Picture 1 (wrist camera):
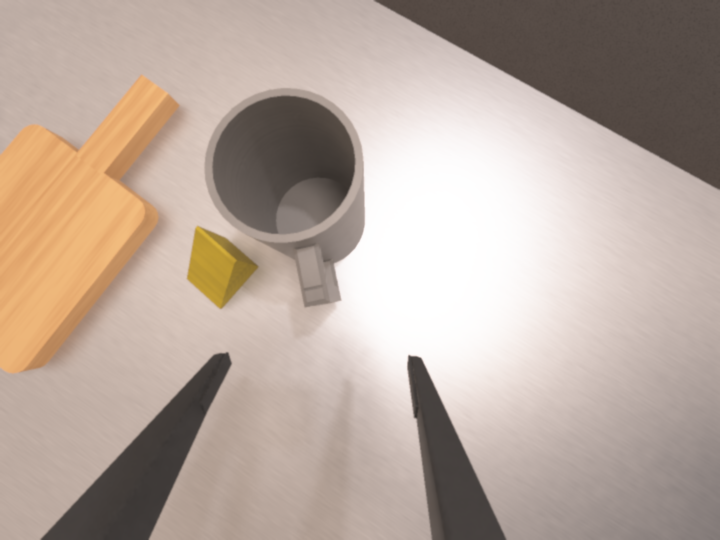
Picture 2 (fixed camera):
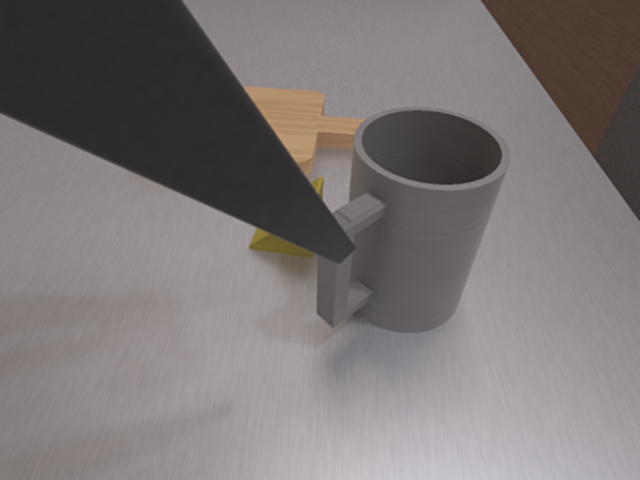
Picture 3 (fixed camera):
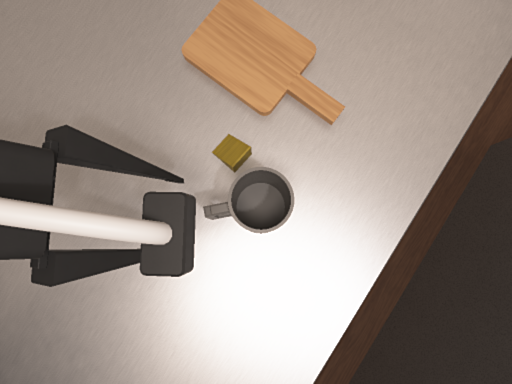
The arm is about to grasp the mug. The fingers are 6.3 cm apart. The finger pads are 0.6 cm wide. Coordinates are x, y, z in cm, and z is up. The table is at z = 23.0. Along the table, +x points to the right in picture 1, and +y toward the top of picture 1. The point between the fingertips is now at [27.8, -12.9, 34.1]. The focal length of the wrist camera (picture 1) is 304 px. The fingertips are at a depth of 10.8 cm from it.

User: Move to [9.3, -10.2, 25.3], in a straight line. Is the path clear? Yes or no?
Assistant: Yes

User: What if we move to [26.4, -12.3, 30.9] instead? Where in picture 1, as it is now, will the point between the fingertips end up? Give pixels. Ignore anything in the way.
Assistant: [298, 332]

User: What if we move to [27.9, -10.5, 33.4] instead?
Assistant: [323, 291]

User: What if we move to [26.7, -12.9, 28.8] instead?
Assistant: [312, 339]

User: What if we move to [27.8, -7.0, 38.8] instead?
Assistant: [286, 123]

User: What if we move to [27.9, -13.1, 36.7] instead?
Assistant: [305, 387]

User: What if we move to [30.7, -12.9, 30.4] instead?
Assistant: [392, 343]

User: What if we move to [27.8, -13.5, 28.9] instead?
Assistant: [334, 351]

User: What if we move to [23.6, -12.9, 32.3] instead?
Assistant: [224, 350]
